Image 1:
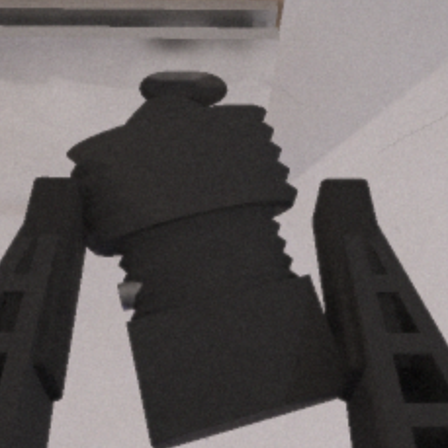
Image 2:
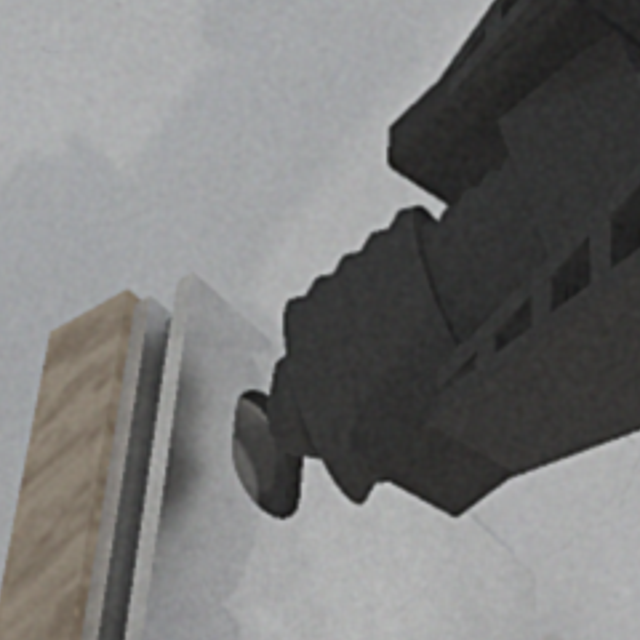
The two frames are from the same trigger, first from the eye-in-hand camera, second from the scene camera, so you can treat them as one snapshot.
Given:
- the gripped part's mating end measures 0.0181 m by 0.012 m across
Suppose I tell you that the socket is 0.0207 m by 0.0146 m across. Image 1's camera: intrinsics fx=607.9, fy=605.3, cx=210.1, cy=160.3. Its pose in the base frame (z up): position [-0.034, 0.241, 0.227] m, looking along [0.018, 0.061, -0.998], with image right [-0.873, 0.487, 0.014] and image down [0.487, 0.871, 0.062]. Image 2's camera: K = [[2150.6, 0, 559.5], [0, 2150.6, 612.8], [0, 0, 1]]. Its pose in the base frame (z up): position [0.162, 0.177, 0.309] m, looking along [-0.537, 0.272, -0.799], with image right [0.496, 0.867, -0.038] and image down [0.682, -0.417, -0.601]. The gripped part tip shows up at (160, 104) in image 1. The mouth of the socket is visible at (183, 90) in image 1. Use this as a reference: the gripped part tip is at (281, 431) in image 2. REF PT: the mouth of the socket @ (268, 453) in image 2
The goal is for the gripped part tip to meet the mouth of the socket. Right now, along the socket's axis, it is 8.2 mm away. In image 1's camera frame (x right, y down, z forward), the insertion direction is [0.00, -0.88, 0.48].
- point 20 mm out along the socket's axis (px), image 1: (181, 165)
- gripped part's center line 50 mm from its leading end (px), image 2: (570, 202)
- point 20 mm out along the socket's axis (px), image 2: (381, 398)
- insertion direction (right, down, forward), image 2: [-0.83, 0.34, 0.45]
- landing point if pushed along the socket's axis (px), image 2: (235, 454)
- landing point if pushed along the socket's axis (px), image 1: (162, 73)
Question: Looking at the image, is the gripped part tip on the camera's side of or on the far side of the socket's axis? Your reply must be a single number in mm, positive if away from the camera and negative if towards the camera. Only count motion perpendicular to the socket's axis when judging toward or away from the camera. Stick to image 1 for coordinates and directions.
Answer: -6.0
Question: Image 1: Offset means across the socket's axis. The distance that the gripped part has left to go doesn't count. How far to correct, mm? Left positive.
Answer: -5.0 mm
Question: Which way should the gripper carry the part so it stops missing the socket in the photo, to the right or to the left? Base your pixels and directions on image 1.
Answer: It should carry it to the right.
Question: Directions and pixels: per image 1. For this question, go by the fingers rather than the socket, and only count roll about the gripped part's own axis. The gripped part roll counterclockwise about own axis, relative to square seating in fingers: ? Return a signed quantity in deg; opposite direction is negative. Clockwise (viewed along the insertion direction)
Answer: 0
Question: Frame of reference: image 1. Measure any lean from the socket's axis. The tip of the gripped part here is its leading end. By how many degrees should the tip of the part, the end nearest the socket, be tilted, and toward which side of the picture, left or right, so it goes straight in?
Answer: 15° to the right
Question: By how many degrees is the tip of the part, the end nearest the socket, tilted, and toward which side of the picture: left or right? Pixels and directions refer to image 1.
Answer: 15° to the left
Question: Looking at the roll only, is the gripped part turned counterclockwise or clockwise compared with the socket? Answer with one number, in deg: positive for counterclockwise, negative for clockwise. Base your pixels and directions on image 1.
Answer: 0
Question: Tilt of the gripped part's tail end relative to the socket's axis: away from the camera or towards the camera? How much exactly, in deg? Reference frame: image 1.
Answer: towards, 3 deg
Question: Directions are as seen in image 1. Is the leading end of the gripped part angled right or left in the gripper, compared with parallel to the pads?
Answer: left
